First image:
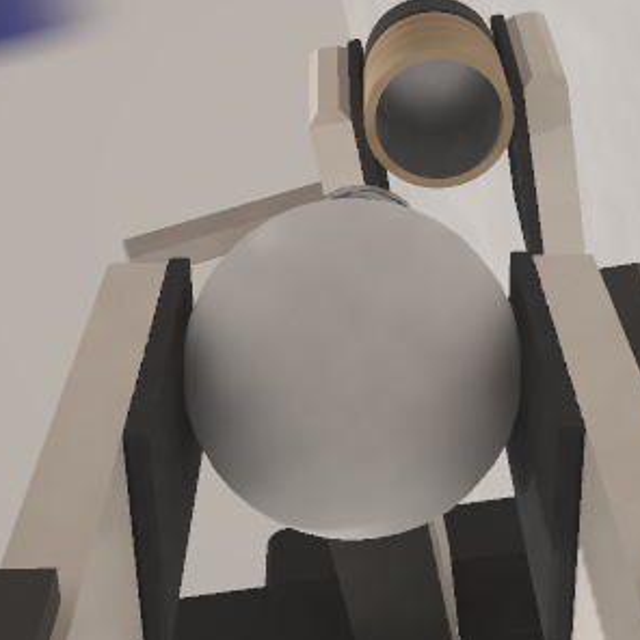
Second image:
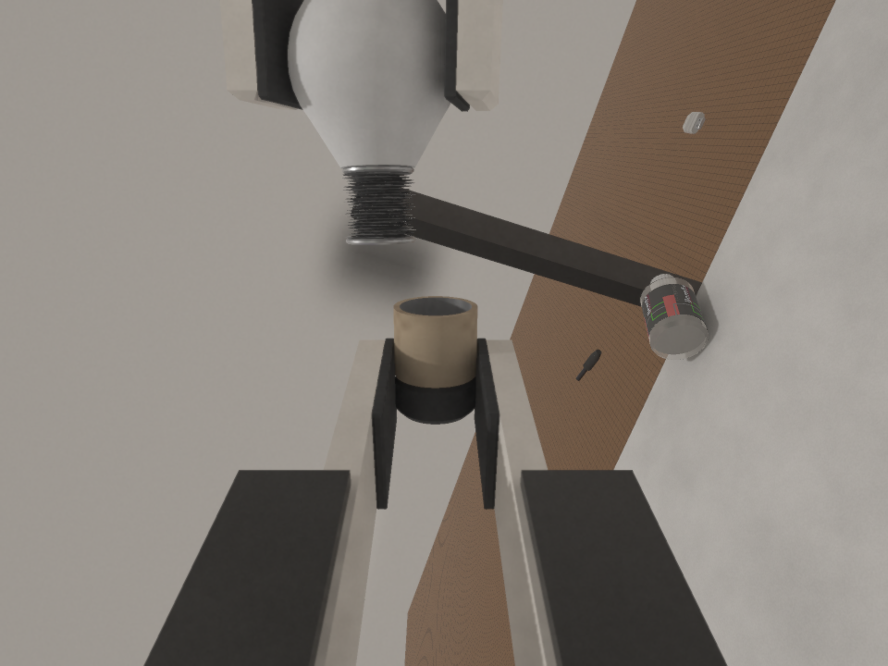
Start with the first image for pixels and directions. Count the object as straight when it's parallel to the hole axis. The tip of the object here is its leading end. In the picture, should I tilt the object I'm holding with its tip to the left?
Yes
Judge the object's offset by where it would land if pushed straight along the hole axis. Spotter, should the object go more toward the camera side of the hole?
Yes
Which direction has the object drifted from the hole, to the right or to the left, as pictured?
It has drifted to the left.
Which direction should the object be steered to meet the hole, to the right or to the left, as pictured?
It should be steered to the right.
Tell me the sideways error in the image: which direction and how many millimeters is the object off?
Left, 9.8 mm
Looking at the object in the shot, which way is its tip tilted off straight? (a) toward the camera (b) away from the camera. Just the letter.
b
